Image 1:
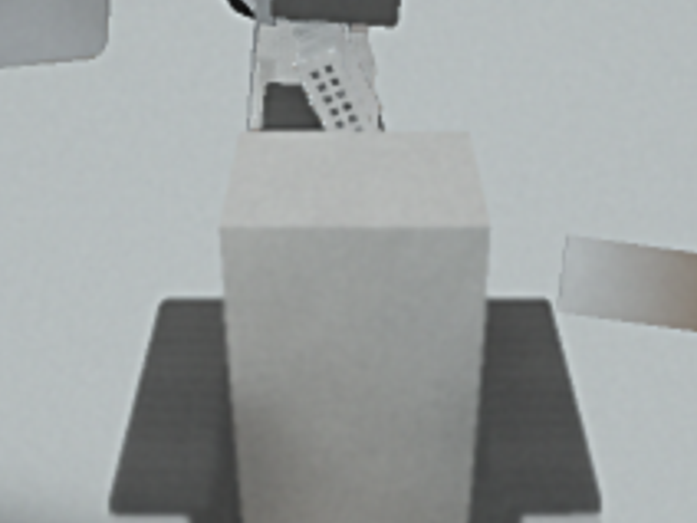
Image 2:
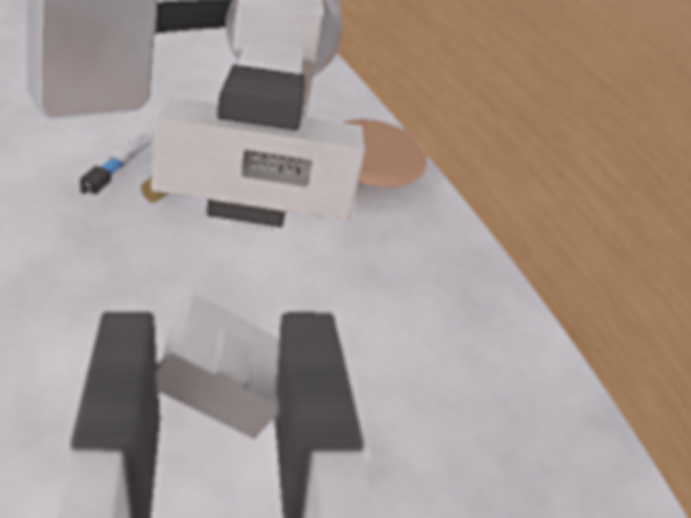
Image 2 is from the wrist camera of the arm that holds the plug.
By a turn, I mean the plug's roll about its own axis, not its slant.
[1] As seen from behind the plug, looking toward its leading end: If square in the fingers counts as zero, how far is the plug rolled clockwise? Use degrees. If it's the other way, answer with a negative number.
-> 29.8

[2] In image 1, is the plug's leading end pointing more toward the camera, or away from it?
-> toward

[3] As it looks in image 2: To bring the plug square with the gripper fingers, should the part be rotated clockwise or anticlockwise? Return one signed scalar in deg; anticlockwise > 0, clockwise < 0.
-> 29.8

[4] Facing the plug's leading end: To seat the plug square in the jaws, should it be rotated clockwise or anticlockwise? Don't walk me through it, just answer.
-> clockwise

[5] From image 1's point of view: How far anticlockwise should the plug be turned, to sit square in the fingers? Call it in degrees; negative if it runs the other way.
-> -29.8
